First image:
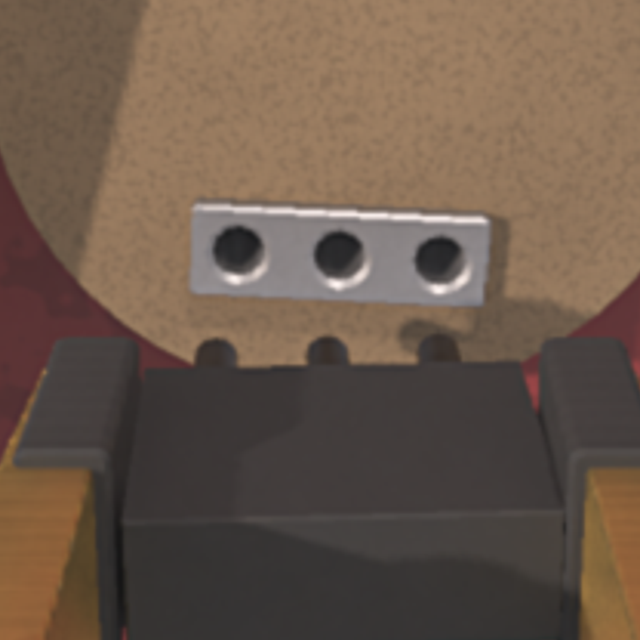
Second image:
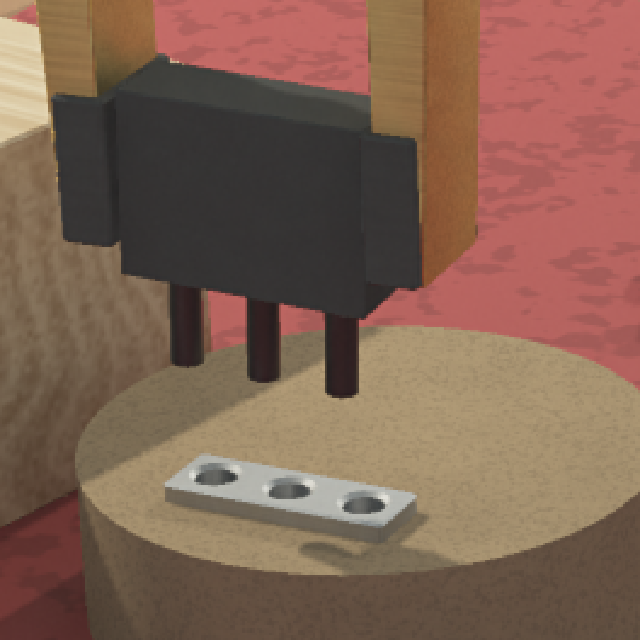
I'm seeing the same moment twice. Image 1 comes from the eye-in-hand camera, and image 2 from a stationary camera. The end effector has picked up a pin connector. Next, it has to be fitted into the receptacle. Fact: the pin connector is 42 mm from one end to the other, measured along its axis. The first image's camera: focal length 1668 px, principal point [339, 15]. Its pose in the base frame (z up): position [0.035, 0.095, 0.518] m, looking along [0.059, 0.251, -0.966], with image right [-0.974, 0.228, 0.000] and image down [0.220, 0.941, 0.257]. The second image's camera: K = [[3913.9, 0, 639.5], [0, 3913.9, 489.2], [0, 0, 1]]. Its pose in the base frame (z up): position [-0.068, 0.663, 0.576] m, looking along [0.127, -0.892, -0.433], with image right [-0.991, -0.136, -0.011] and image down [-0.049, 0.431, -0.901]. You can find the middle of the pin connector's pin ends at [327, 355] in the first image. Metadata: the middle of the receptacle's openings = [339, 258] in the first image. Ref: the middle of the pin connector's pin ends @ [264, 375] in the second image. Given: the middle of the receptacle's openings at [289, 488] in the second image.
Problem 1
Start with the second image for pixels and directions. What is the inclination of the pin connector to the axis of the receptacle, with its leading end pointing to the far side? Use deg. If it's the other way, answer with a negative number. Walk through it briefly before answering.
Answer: If it were straight, the pin connector would be seen about 66° from end-on
It's seen about 65° from end-on
Its back end leans 66 - 65 = 1° to the near side, so its leading end points to the far side
Answer: 1
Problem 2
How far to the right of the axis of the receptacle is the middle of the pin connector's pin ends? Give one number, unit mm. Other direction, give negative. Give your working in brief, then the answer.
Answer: Leading end at [264, 375], receptacle at [289, 488]
Gap along the axis ≈ 18.7 mm
Pushed straight in, it lands at [271, 495]
Its miss has a component of 18.7 px left
Scale that way ≈ 7.04 px/mm
Offset = 18.7 / 7.04 = 2.7 mm
Answer: -2.7
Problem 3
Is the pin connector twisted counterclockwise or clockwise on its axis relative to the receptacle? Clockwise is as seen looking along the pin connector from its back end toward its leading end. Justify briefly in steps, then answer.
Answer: Across its leading end, its midline runs from [173, 358] to [356, 393]
Matched to the receptacle, that would run from [176, 356] to [353, 395]
So it's rolled about 3° counterclockwise
Answer: counterclockwise
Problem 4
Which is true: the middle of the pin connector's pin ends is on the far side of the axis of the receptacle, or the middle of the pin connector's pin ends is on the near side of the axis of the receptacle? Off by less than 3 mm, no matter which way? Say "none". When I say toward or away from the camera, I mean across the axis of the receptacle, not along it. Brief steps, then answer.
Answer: The second image: leading end at [264, 375], receptacle at [289, 488]
The first image: leading end at [327, 355], receptacle at [339, 258]
Let g be the gap along the axis, d the offset away from the second image's camera, and s the offset to the right in the second image
s ≈ -2.7 mm
In the second image it looks 15.9 mm out along the axis: 0.9 g + 0.43 d = 15.9
In the first image it looks 10.3 mm out along the axis: 0.39 g - 0.82 d - 0.42 s = 10.3
Solving: g = 18.7 mm, d = -2.3 mm
Answer: none
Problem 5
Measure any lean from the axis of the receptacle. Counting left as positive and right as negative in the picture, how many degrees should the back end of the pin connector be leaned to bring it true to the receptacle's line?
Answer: 2°
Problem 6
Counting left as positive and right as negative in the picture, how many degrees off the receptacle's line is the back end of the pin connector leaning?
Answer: -2°
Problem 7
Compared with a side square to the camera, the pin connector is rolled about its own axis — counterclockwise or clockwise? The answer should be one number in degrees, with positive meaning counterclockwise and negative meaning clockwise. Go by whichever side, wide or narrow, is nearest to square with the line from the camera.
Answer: -26
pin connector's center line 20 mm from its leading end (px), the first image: [335, 450]
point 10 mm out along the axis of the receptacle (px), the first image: [339, 293]
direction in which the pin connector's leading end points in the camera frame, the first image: [-0.04, -0.26, 0.96]
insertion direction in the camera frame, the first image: [0.00, -0.26, 0.97]
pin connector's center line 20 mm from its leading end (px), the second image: [262, 244]
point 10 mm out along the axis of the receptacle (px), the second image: [285, 424]
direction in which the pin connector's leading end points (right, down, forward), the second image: [-0.03, 0.89, 0.45]
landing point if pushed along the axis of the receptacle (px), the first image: [328, 283]
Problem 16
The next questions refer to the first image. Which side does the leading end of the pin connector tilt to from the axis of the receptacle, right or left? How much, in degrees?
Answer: 3° left
